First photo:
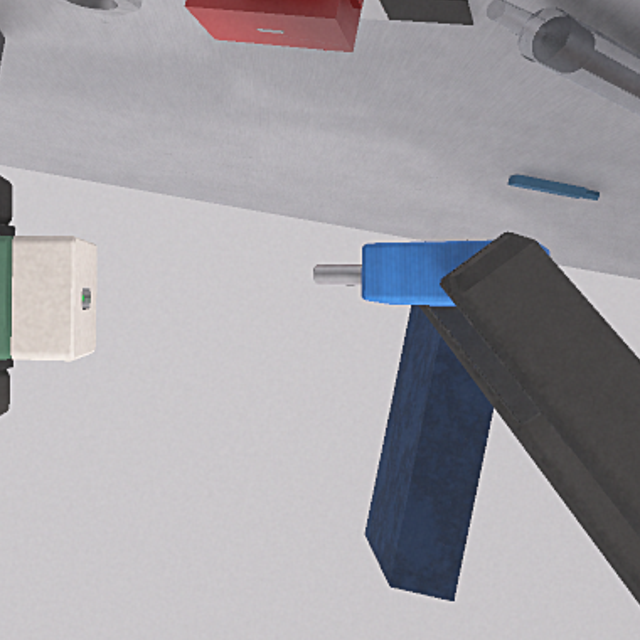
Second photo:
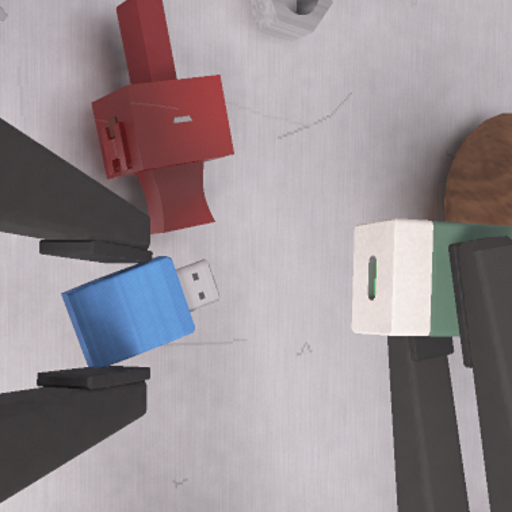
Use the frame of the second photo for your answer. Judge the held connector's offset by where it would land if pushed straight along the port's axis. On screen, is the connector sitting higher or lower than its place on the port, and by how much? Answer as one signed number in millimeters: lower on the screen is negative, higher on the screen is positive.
-1.5 mm
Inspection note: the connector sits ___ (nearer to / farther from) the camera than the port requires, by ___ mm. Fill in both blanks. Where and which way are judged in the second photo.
Farther from, 3.4 mm
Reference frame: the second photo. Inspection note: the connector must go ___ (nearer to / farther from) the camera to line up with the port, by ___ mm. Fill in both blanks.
Nearer to, 3.4 mm
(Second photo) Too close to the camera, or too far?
Too far.
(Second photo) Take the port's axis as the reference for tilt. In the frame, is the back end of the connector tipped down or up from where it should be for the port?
down
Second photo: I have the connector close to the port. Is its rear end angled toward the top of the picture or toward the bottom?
Bottom
